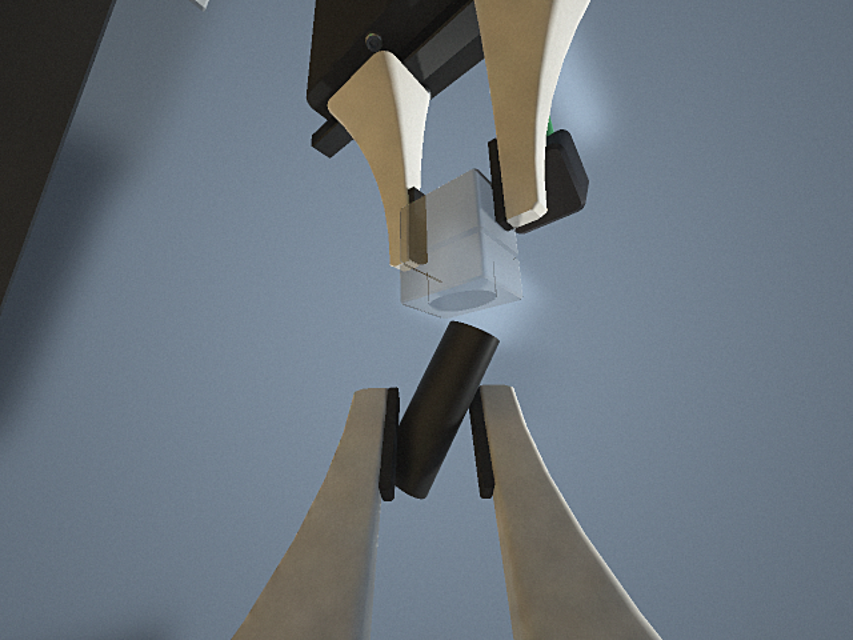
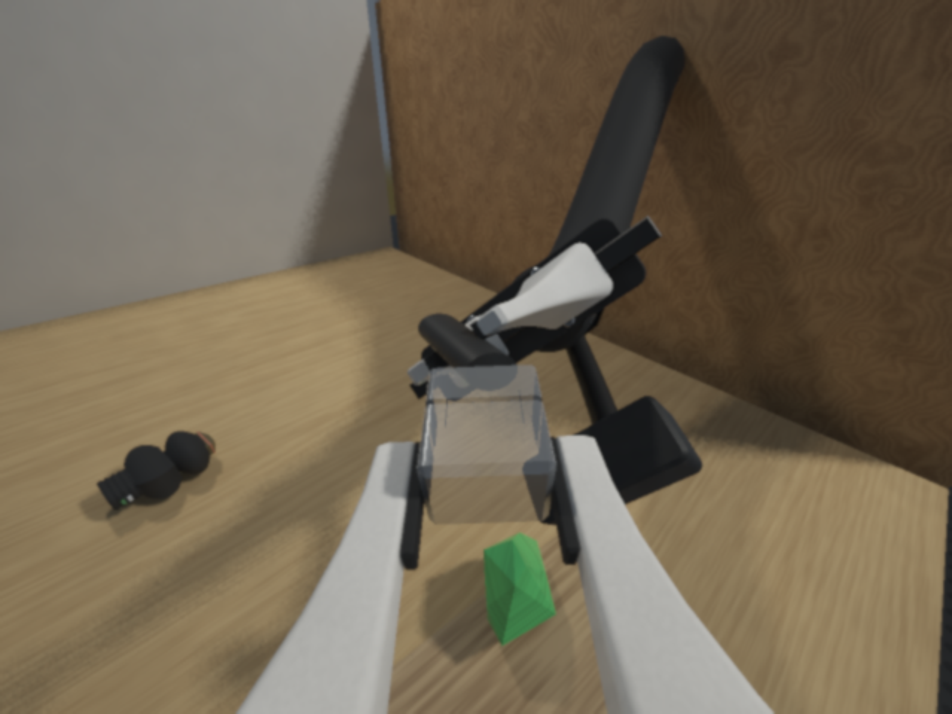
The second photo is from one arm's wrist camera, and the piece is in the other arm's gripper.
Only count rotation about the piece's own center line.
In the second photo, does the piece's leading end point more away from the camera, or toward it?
Toward
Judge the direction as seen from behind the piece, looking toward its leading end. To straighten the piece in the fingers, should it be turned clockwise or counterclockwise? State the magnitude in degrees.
Counterclockwise, 27°
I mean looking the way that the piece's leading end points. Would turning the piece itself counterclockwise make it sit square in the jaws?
Yes
